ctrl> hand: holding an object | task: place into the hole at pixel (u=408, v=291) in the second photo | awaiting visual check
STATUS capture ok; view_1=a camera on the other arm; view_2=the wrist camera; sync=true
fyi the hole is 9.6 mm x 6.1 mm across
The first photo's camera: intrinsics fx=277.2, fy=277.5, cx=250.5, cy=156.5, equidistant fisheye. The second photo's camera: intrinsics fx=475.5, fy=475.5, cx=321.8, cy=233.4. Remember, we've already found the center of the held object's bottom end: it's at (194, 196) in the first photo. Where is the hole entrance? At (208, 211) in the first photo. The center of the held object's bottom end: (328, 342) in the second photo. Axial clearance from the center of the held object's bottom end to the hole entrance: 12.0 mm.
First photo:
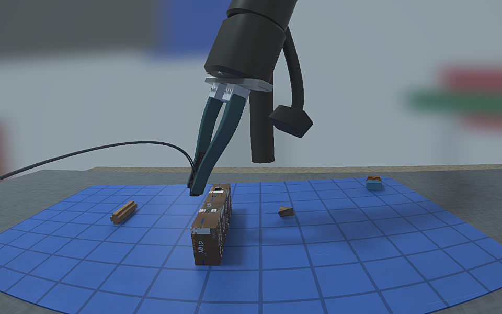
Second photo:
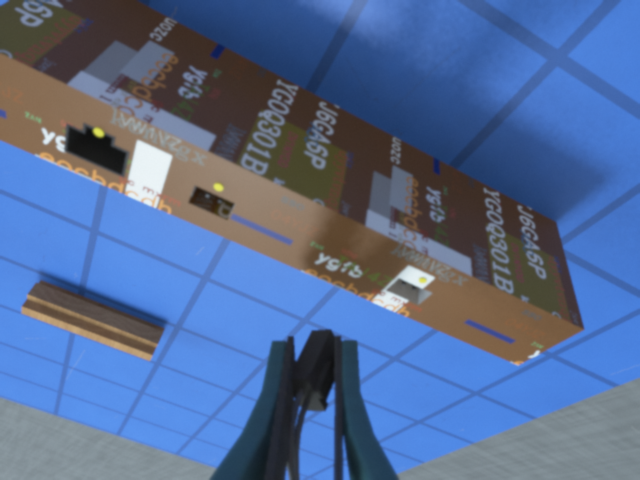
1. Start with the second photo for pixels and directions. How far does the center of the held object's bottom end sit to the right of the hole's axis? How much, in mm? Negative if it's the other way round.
-18

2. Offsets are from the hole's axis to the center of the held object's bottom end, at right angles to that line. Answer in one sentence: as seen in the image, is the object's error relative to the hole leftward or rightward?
Its error is leftward.

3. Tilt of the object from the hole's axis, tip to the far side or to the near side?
far side

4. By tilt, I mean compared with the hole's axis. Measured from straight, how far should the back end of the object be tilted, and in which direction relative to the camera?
9.8°, away from the camera

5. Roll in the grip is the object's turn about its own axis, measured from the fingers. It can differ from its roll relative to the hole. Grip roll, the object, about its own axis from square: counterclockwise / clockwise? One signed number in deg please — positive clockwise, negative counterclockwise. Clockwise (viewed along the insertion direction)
-22.2

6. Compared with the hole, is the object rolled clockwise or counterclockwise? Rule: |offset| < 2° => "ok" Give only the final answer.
clockwise

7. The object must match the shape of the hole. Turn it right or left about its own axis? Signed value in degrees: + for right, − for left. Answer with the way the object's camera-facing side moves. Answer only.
-37.0

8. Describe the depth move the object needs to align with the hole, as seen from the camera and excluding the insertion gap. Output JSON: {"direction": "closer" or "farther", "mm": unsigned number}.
{"direction": "closer", "mm": 8}

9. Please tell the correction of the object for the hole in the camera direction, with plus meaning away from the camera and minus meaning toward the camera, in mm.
-8 mm
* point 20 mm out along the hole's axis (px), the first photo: (206, 192)
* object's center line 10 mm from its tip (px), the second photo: (314, 373)
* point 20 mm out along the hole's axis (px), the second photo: (405, 364)
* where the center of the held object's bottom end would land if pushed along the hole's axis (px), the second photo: (335, 302)
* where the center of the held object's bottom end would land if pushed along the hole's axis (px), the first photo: (195, 207)

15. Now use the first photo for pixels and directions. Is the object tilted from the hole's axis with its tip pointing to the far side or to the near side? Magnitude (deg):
13.0° to the near side

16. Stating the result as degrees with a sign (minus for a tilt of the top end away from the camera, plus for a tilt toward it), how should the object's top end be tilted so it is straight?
+13.0°

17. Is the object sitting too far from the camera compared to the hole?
Yes

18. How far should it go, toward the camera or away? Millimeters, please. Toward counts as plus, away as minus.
+16 mm

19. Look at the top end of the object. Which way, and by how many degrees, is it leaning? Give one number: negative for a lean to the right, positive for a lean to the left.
-6.7°

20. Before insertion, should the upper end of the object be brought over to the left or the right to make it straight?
left

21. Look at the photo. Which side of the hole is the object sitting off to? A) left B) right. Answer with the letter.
A

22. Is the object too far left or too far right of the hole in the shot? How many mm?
Left, 12 mm
